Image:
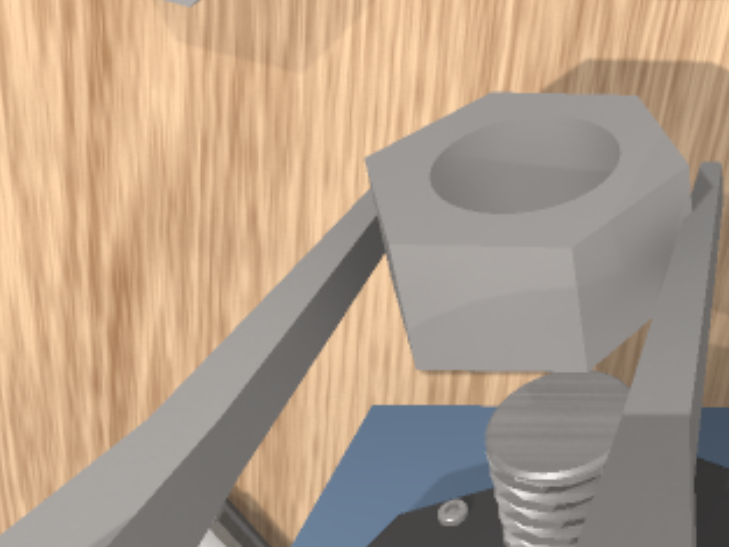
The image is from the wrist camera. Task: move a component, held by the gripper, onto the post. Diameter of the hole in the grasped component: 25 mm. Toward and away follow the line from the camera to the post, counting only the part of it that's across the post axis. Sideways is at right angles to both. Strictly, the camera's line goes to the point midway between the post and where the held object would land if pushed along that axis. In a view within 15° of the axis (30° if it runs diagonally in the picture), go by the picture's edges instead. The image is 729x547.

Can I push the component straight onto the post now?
Yes. It's lined up and straight, so push it straight on.
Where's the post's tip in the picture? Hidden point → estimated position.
(562, 418)
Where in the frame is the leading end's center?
(544, 279)
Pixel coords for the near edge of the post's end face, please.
(570, 469)
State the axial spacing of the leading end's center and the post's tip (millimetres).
27.1 mm
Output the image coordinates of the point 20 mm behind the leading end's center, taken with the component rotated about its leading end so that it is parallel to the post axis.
(526, 163)
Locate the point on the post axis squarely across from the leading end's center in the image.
(541, 280)
